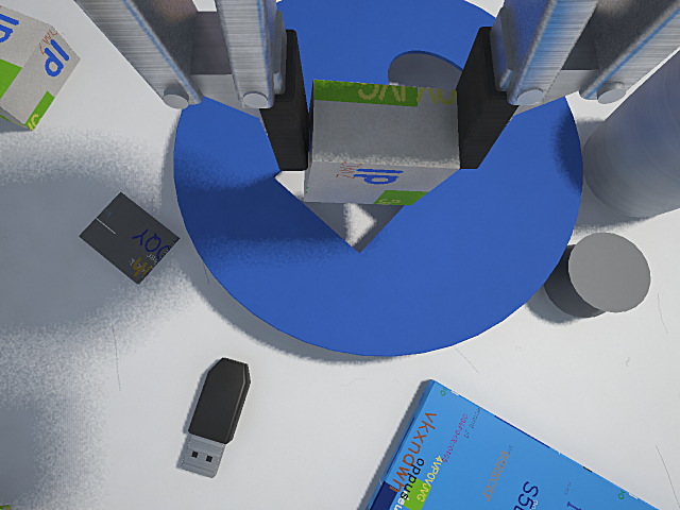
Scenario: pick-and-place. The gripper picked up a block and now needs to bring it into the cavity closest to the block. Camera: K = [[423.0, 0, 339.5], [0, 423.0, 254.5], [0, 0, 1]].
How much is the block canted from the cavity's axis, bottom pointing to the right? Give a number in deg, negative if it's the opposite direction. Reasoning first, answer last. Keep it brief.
Bottom at [358, 173]
30 mm back along its center line: [378, 139]
If it were straight, that would be at [364, 125]
The difference has a component of 15.2 px to the right
At about 3.85 px/mm, that's 15.2 / 3.85 = 3.9 mm
Its top leans asin(3.9 / 30) = 7° that way, so its bottom points to the left
So: -7

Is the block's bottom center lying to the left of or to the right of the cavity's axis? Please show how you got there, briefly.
Bottom at [358, 173], cavity at [341, 188]
Gap along the axis ≈ 16.8 mm
Pushed straight in, it lands at [355, 193]
Its miss has a component of 15.1 px to the right
Scale that way ≈ 2.72 px/mm
Offset = 15.1 / 2.72 = 5.6 mm
So: right

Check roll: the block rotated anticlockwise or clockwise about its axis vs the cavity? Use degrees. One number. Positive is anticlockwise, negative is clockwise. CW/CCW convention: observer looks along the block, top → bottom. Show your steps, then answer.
Across its bottom, its midline runs from [304, 171] to [410, 176]
Matched to the cavity, that would run from [319, 136] to [397, 211]
So it's rolled about 43° anticlockwise
So: 43

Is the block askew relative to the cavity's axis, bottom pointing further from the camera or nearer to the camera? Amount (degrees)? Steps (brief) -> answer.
Bottom at [358, 173]
30 mm back along its center line: [378, 139]
If it were straight, that would be at [364, 125]
The difference has a component of 11.7 px nearer to the camera
At about 3.48 px/mm, that's 11.7 / 3.48 = 3.4 mm
Its top leans asin(3.4 / 30) = 7° that way, so its bottom points further from the camera
So: 7° further

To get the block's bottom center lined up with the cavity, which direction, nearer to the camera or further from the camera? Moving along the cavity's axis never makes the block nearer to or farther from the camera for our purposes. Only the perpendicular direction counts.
further

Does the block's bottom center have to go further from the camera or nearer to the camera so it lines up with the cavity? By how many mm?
1.4 mm further
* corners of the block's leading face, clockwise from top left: [304, 141], [410, 147], [411, 205], [303, 201]
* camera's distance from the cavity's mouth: 15.8 cm
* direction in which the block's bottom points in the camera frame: [-0.13, 0.11, 0.98]
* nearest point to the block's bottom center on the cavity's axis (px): [341, 168]
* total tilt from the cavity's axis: 10°
